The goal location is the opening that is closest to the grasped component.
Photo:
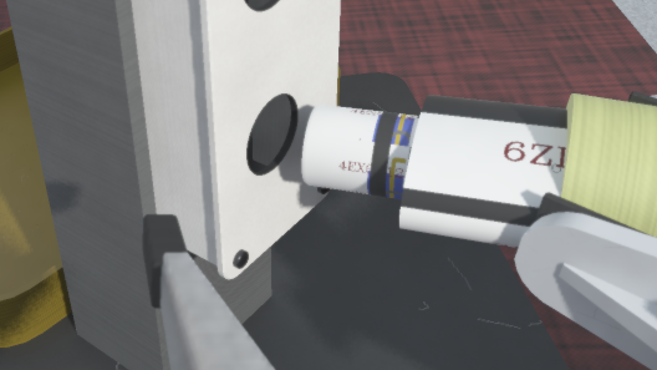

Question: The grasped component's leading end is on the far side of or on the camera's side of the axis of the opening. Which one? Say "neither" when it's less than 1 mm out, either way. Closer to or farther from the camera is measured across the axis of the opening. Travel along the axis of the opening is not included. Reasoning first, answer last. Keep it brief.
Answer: Leading end at [311, 144], opening at [272, 135]
Gap along the axis ≈ 6.2 mm
Pushed straight in, it lands at [288, 135]
Its miss has a component of 14.7 px away from the camera
Scale that way ≈ 2.14 px/mm
Offset = 14.7 / 2.14 = 6.9 mm
=> Far side
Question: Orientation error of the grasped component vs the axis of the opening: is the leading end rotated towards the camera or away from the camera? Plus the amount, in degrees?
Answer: Towards, 15°
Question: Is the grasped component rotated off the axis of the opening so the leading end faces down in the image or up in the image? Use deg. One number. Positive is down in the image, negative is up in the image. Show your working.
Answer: Leading end at [311, 144]
50 mm back along its center line: [559, 177]
If it were straight, that would be at [537, 231]
The difference has a component of 60.7 px up in the image
At about 5.18 px/mm, that's 60.7 / 5.18 = 11.7 mm
Its tail end leans asin(11.7 / 50) = 14° that way, so its leading end points down in the image
=> 14
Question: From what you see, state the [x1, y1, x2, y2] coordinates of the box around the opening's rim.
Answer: [246, 93, 298, 175]
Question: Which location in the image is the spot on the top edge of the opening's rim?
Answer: [289, 94]
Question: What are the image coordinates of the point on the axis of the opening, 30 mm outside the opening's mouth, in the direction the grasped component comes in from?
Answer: [395, 182]
